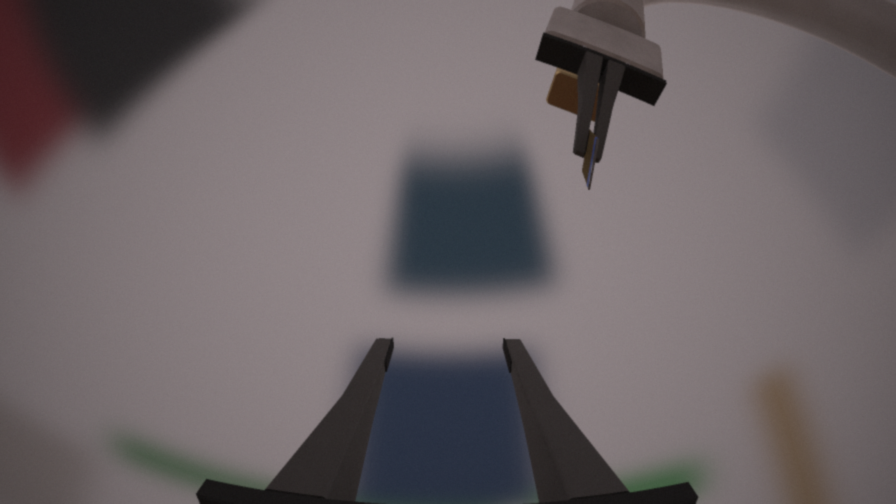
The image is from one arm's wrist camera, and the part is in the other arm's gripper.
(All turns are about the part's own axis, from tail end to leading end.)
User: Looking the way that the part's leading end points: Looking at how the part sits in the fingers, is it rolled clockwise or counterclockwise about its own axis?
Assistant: clockwise
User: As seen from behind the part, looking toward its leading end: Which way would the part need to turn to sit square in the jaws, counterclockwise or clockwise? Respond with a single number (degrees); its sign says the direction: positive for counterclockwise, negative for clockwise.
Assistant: +11
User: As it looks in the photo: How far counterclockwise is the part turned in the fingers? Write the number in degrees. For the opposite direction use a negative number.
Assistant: +11
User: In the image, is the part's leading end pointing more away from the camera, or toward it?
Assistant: toward
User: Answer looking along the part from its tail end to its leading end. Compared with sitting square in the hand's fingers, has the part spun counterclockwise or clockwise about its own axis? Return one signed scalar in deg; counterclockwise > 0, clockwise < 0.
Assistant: -11
